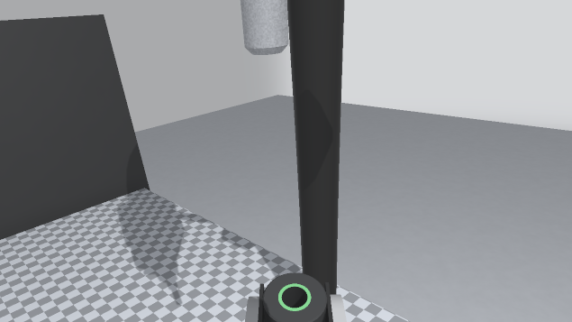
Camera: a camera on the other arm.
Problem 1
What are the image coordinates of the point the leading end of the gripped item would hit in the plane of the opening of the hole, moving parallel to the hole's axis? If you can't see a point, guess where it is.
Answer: (283, 297)
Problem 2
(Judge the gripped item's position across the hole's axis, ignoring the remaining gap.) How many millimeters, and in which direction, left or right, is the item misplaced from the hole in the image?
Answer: 3.0 mm, left
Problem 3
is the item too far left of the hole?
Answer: yes
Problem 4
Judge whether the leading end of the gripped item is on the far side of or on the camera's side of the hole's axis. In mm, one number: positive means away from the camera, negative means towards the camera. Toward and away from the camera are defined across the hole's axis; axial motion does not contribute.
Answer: -0.1
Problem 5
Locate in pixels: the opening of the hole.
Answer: (294, 297)
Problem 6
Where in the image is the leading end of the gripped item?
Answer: (267, 52)
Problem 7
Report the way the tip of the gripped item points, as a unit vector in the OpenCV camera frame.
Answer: [0.06, 0.82, 0.57]
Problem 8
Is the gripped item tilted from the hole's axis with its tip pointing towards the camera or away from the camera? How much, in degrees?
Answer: Towards, 13.3 degrees
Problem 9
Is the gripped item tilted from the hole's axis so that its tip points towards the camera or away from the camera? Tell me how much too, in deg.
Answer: Towards, 13.3 degrees
